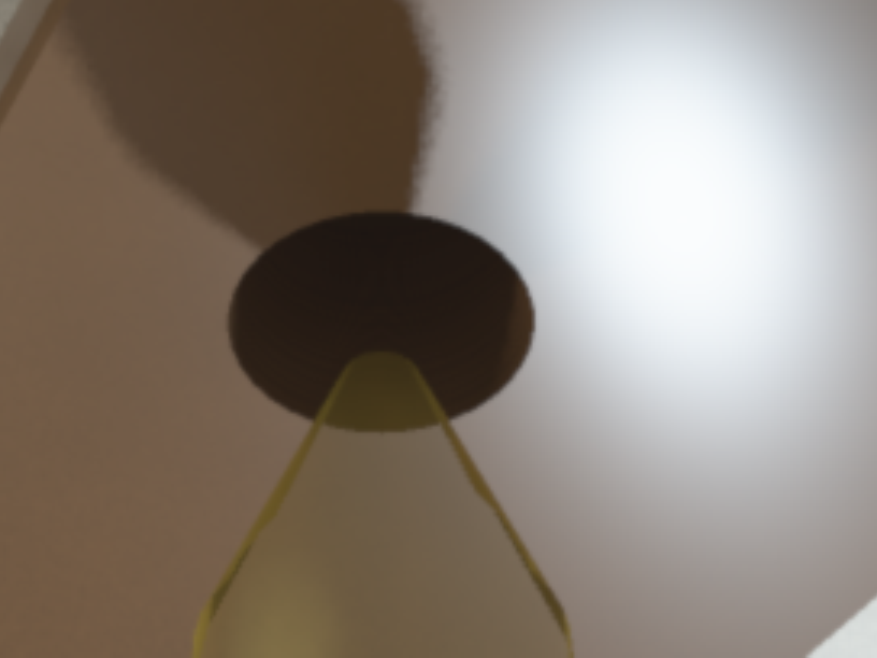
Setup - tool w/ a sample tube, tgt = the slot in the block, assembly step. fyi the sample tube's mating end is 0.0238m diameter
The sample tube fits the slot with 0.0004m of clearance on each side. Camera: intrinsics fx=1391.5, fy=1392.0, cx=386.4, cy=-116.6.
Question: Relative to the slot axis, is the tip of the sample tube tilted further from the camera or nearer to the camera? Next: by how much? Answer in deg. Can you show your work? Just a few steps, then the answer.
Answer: If it were straight, the sample tube would be seen about 49° from end-on
It's seen about 49° from end-on
Its tail end leans 49 - 49 = 0°
So: 0 deg

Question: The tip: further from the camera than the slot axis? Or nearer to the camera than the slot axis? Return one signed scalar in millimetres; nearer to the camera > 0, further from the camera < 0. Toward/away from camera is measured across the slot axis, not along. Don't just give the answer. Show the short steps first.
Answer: Tip at (381, 379), slot at (381, 327)
Gap along the axis ≈ 5.2 mm
Pushed straight in, it lands at (380, 327)
Its miss has a component of 0.9 px nearer to the camera
Scale that way ≈ 9.01 px/mm
Offset = 0.9 / 9.01 = 0.1 mm
So: 0.1
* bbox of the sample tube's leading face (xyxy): [342, 351, 419, 405]
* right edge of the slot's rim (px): (535, 326)
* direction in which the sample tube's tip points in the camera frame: [-0.01, -0.49, 0.87]
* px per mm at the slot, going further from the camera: 9.0
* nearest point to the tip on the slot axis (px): (381, 380)
